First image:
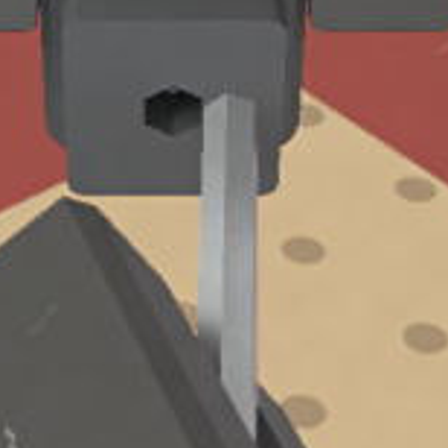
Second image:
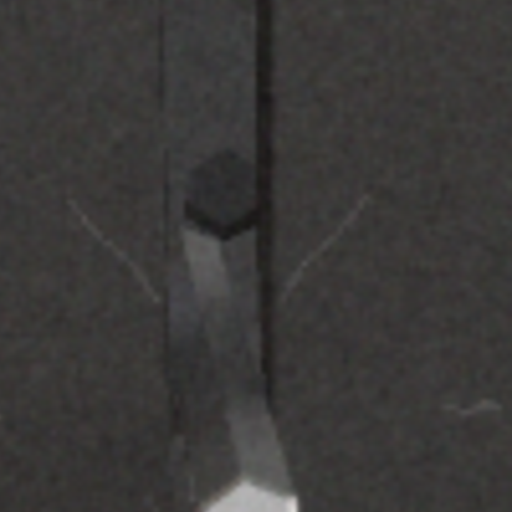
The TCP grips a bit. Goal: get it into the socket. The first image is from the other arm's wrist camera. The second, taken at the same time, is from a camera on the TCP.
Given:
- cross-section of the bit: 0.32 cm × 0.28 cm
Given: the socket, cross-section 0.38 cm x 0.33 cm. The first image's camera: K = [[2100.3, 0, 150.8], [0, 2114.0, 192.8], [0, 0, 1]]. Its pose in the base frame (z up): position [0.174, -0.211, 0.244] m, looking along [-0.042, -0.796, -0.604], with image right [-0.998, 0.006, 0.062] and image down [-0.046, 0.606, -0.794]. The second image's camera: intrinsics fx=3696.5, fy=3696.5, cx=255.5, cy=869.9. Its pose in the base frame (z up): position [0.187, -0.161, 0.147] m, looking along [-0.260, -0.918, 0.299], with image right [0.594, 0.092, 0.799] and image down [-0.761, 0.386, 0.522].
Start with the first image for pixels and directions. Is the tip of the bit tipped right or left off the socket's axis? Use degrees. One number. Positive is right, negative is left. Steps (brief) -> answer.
Tip at (231,113)
10 mm back along its center line: (228,234)
If it were straight, that would be at (236,236)
The difference has a component of 7.6 px left
At about 19.02 px/mm, that's 7.6 / 19.02 = 0.4 mm
Its tail end leans asin(0.4 / 10) = 2° that way, so its tip points right
Final answer: +2
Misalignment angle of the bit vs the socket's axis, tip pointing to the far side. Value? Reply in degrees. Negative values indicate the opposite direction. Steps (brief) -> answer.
If it were straight, the bit would be seen about 40° from end-on
It's seen about 39° from end-on
Its tail end leans 40 - 39 = 1° to the near side, so its tip points to the far side
Final answer: +1
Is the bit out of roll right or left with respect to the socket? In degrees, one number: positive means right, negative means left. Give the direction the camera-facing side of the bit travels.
-10
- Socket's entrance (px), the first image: (173,111)
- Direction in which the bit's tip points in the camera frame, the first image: [0.04, -0.66, 0.75]
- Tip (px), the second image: (184,265)
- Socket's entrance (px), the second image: (226,195)
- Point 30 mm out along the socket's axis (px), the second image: (237,347)
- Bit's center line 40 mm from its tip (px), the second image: (236,476)
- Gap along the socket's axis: 0.2 mm
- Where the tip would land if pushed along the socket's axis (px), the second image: (184,264)
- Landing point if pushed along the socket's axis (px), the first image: (231,110)
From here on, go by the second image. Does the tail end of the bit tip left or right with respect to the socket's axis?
Right
